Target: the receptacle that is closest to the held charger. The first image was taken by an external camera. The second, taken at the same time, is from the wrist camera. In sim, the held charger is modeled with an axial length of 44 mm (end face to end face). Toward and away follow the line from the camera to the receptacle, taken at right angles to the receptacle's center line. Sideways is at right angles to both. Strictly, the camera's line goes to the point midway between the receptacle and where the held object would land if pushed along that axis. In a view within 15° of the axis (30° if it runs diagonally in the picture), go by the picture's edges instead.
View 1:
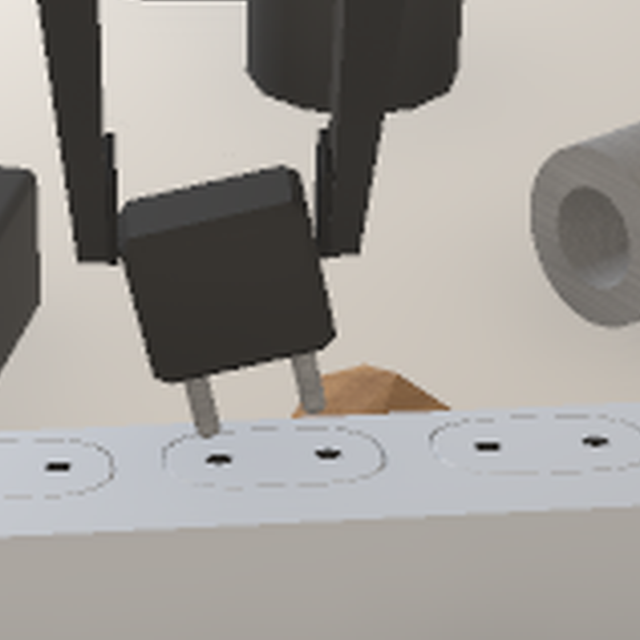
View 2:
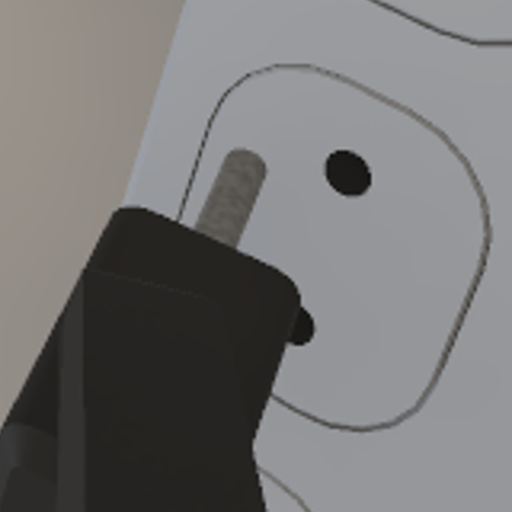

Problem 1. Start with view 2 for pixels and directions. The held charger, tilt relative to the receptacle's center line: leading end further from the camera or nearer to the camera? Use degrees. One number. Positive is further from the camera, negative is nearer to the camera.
-9
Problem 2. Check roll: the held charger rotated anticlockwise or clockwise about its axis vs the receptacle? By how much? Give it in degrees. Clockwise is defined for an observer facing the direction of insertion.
3° clockwise
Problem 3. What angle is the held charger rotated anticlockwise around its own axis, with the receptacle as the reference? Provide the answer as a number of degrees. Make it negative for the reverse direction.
-3
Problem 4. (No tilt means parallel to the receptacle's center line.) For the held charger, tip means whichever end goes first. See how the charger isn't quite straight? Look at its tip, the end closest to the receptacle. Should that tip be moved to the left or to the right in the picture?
Right
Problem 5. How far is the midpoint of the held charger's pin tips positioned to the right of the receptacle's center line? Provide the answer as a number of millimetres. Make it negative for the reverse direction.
-8.6
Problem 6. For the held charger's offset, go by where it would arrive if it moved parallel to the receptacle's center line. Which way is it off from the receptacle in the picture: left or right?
Left
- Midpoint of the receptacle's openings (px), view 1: [273, 456]
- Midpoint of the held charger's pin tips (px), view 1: [262, 421]
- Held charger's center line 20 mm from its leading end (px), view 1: [238, 324]
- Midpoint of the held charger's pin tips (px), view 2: [223, 225]
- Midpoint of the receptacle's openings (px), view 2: [319, 249]
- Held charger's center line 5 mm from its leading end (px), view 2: [208, 259]
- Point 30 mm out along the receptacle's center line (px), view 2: [192, 402]
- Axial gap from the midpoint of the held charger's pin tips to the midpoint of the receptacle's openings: 3.5 mm
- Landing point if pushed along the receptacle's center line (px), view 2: [237, 211]
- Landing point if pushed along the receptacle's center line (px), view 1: [262, 439]
